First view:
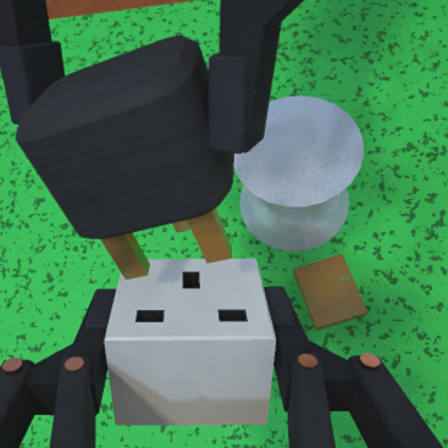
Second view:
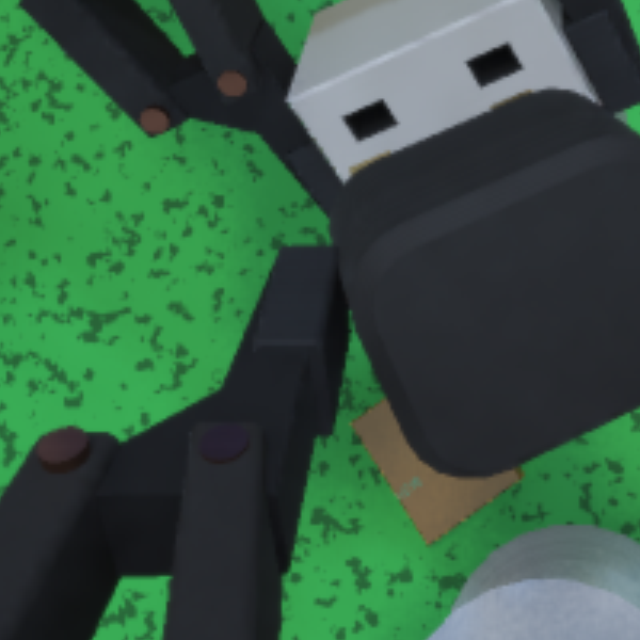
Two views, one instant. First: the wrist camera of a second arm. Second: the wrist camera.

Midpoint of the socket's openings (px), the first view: (191, 294)
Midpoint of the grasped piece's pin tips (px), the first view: (182, 240)
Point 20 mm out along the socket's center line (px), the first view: (190, 232)
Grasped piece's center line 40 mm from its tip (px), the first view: (116, 104)
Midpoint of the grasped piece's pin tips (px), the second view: (468, 197)
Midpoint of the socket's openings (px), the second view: (460, 140)
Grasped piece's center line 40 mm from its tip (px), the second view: (536, 297)
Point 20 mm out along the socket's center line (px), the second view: (454, 212)
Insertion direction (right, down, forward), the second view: [0.01, -0.50, 0.87]
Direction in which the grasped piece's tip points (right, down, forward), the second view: [-0.22, -0.21, 0.95]
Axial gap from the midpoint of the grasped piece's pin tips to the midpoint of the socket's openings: 17.6 mm
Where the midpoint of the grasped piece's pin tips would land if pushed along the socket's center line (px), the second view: (471, 134)
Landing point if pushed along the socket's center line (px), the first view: (183, 294)
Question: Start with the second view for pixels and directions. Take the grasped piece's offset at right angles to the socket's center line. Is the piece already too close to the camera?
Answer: Yes
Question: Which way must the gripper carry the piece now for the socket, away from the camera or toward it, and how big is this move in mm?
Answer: Away from the camera, 1.1 mm.
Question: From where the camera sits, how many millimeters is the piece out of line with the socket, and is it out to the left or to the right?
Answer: 1.8 mm, to the right
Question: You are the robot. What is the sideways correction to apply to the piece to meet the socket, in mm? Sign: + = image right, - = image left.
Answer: -1.8 mm
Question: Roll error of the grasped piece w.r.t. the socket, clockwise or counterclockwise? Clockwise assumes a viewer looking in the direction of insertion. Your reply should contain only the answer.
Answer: Clockwise
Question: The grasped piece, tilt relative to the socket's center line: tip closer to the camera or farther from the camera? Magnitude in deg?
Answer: Farther, 18°
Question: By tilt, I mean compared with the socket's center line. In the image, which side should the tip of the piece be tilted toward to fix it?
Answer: Right
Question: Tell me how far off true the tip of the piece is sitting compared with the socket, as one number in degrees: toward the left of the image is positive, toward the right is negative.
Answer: 12°
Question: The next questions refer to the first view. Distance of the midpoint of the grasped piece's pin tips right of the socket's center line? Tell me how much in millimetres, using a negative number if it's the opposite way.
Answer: -2.2
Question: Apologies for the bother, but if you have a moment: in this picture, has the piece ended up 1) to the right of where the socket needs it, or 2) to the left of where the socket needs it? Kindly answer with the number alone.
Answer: 2
